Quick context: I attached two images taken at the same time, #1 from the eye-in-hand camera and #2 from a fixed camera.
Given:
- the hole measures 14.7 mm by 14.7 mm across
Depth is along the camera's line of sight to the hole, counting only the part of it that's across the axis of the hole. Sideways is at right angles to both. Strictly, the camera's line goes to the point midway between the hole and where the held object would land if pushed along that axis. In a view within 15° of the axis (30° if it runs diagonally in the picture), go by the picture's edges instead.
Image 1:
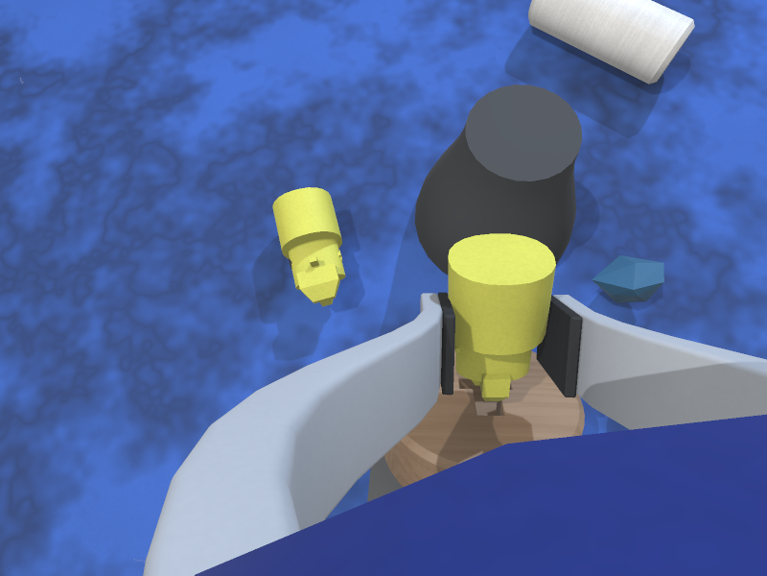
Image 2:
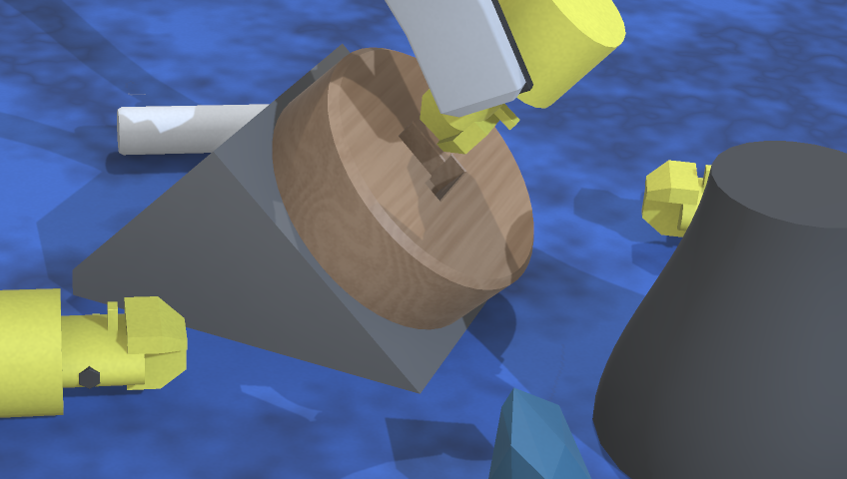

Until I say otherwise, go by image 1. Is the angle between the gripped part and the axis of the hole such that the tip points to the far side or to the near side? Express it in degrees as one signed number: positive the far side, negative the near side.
+5
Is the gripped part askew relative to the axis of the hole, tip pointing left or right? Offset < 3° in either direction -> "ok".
ok
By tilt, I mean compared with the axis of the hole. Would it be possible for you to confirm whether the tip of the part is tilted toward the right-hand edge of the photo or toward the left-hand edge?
It is tilted toward the right-hand edge.
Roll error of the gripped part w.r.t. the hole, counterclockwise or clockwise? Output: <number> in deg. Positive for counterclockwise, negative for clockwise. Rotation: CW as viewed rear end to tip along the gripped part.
0
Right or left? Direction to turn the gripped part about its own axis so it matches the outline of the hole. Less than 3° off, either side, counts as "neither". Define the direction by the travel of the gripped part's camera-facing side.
neither
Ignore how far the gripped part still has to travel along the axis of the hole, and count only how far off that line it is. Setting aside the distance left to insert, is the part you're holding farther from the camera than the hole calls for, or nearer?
Nearer
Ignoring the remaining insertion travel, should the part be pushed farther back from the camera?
Yes.
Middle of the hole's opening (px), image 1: (487, 395)
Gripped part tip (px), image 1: (490, 390)
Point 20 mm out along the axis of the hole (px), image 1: (494, 337)
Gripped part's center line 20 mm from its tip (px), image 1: (494, 332)
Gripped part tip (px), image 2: (436, 130)
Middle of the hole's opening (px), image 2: (429, 157)
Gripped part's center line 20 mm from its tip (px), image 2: (504, 68)
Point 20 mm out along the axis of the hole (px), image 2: (500, 104)
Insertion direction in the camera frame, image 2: [-0.68, 0.49, 0.55]
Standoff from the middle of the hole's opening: 5.2 mm
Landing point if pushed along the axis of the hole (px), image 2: (418, 143)
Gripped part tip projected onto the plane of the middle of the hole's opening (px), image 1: (488, 404)
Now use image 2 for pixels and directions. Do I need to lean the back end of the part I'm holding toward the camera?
Yes.
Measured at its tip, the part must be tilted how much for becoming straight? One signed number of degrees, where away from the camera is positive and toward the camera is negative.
+2°
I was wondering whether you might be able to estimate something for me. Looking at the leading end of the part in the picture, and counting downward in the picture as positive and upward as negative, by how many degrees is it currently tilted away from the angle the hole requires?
+4°
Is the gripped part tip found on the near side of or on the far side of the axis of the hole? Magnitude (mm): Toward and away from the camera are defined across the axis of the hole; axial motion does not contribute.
0.3 mm to the near side
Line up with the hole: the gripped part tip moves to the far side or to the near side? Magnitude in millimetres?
0.3 mm to the far side
